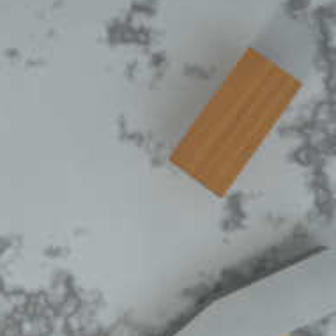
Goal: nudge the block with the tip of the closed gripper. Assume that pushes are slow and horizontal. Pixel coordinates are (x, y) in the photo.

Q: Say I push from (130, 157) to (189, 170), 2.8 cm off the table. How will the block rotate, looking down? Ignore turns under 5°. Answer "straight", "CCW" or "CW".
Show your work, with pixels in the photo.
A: In the photo, it goes mostly right.
The center of mass is at (234, 124).
The push's line passes below the center of mass.
Pushing right, below the center of mass, turns it counterclockwise.
Answer: CCW
